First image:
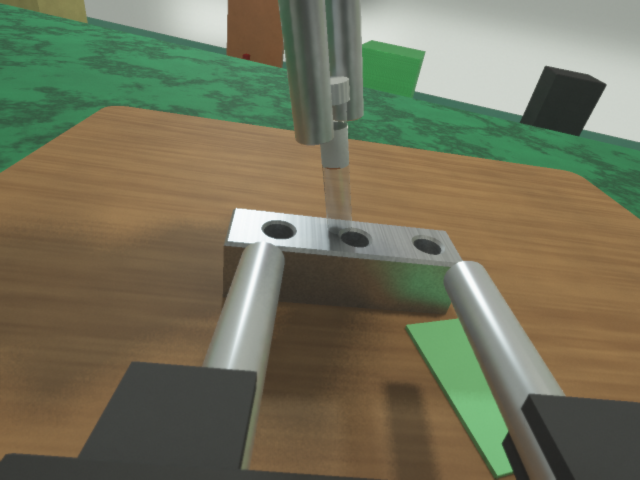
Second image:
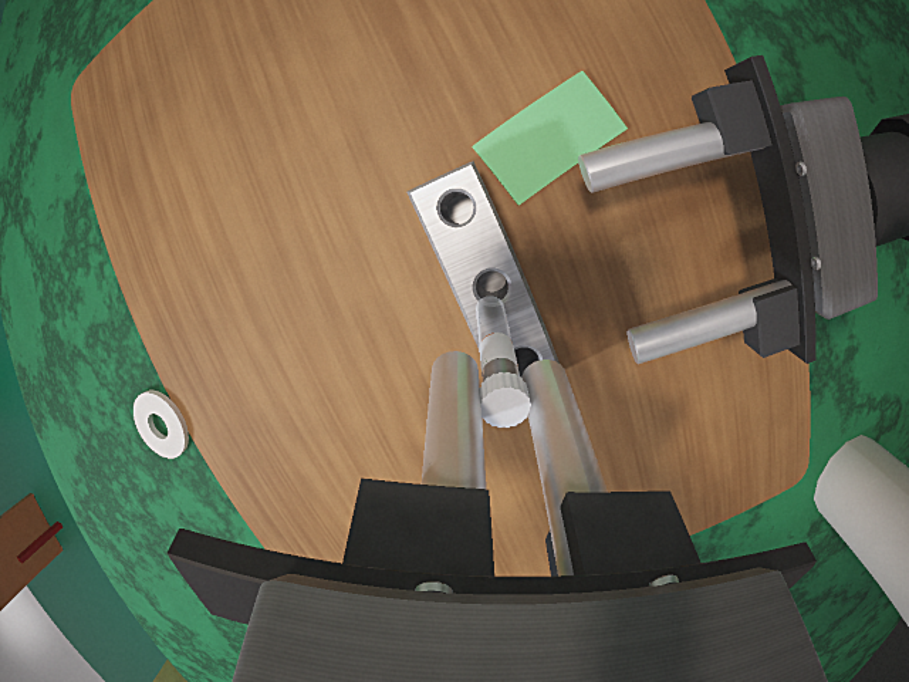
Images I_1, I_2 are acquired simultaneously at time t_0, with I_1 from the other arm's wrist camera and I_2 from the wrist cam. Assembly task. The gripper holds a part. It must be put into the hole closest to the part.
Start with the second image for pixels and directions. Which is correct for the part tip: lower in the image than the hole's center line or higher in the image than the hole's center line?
Lower
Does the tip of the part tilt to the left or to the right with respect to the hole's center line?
Left
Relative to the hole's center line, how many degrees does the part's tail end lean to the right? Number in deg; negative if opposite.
5
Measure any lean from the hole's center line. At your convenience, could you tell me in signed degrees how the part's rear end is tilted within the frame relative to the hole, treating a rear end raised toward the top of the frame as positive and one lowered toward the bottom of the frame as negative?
-13°
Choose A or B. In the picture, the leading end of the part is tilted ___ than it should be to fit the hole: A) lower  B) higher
B
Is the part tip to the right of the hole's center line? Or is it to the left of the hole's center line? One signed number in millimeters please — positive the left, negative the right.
0.6
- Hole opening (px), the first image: (355, 237)
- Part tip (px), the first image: (340, 228)
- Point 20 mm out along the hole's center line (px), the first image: (365, 196)
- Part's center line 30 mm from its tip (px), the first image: (335, 164)
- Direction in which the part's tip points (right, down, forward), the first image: [0.09, 0.83, 0.55]
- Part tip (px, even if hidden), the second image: (489, 307)
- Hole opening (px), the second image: (492, 287)
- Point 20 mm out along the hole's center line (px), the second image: (491, 296)
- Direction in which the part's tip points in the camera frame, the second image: [0.01, -0.50, 0.87]
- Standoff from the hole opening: 1.3 mm
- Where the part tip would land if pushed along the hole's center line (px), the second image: (489, 307)
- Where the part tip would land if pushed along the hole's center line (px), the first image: (339, 230)
